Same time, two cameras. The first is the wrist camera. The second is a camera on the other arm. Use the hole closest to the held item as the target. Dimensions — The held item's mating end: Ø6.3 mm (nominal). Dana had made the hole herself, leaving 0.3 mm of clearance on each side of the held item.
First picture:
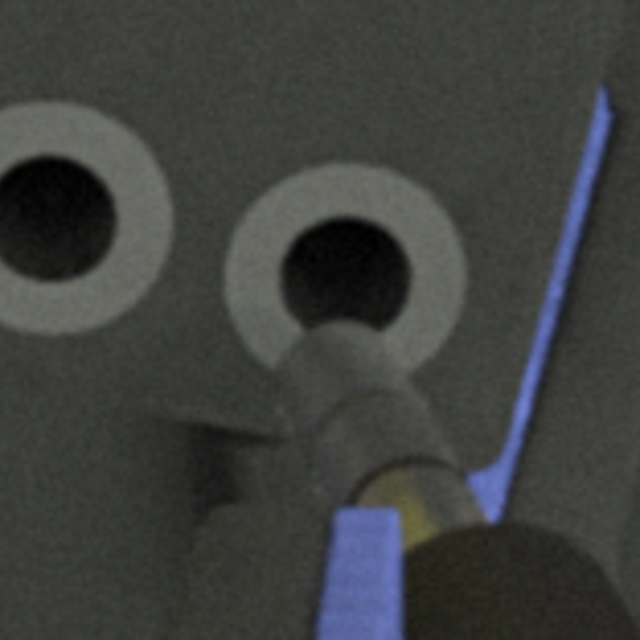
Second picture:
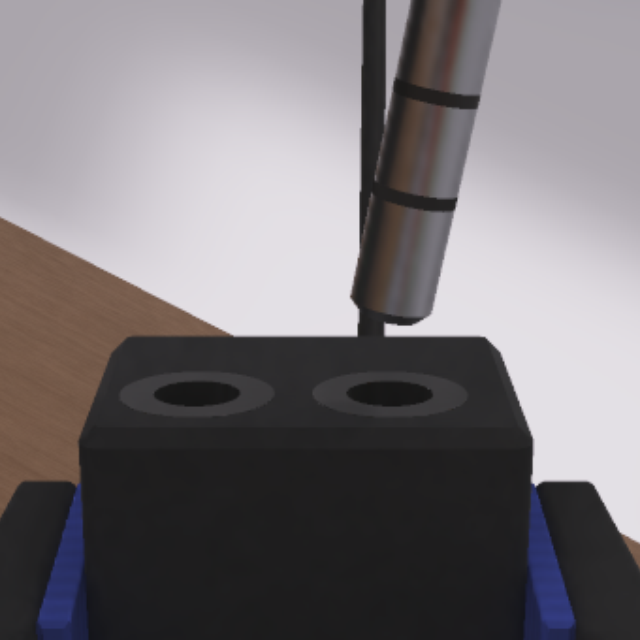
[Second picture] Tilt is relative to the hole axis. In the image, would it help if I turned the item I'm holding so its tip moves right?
Yes

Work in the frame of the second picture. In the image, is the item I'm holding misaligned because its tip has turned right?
No

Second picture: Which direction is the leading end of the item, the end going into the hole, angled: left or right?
left

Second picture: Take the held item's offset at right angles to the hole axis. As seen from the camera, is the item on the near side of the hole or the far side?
near

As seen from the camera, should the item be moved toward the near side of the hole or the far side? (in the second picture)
far
